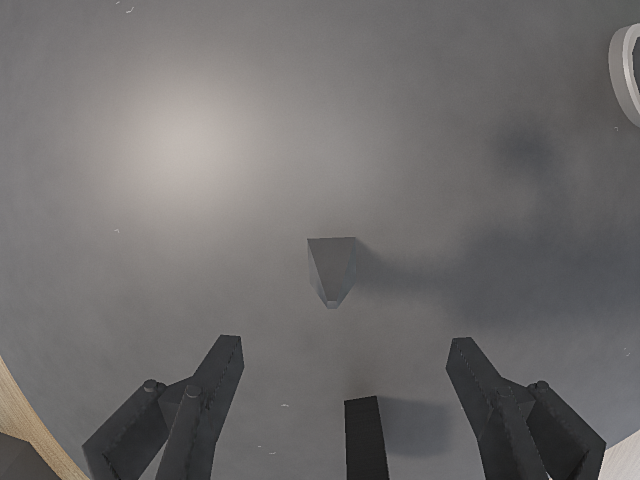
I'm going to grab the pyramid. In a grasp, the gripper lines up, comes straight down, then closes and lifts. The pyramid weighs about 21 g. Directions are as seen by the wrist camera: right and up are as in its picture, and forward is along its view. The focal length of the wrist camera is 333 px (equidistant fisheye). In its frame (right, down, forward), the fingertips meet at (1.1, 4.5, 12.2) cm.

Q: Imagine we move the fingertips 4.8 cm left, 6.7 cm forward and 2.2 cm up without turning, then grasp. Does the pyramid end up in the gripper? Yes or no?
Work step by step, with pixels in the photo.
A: Open fingertips: (190, 276) and (326, 281)
Their height above the table: 3.1 cm
Way in: a finger hits the pyramid at (327, 300).
Answer: No

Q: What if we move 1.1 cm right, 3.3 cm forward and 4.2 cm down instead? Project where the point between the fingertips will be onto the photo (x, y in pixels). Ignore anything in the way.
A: (361, 409)

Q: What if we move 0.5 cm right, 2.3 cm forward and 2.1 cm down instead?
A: (353, 382)

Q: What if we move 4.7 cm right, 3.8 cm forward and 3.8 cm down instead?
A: (427, 393)

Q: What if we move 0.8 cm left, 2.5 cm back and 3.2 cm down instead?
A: (327, 461)

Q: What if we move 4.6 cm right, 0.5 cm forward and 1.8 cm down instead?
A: (450, 384)

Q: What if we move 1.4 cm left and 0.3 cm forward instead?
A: (311, 355)

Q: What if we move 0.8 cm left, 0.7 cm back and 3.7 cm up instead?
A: (328, 262)
